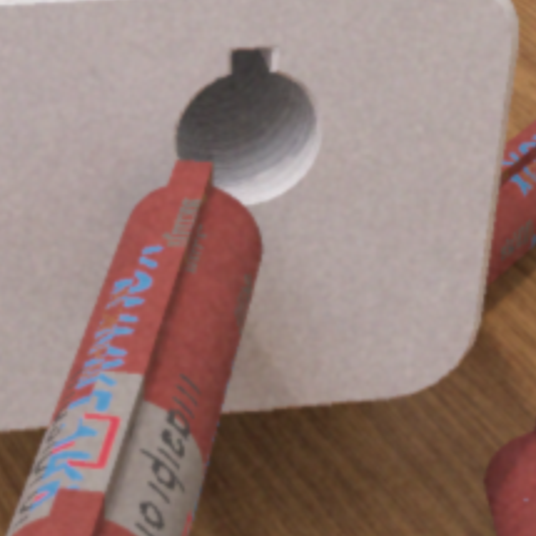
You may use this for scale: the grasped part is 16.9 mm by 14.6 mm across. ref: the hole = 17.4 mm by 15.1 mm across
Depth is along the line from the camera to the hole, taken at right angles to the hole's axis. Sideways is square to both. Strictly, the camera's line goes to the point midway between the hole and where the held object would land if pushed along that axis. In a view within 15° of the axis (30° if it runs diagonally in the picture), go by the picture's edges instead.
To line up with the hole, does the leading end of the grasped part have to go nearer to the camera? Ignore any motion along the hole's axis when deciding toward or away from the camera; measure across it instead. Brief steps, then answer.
Tip at (193, 242), hole at (247, 137)
Gap along the axis ≈ 5.1 mm
Pushed straight in, it lands at (183, 218)
Its miss has a component of 46.3 px further from the camera
Scale that way ≈ 8.07 px/mm
Offset = 46.3 / 8.07 = 5.7 mm
Final answer: yes
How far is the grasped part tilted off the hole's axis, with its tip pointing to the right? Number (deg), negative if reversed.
18
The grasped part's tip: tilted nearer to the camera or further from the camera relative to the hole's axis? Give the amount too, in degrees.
further, 11°
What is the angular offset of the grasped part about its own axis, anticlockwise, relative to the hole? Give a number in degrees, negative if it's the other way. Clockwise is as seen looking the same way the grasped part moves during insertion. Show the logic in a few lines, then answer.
Across its tip, its midline runs from (129, 237) to (258, 248)
Matched to the hole, that would run from (129, 235) to (258, 249)
So it's rolled about 1° anticlockwise
Final answer: 1
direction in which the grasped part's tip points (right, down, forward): [0.22, -0.51, 0.83]
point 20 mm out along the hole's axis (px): (295, 234)
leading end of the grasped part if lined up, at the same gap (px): (259, 161)
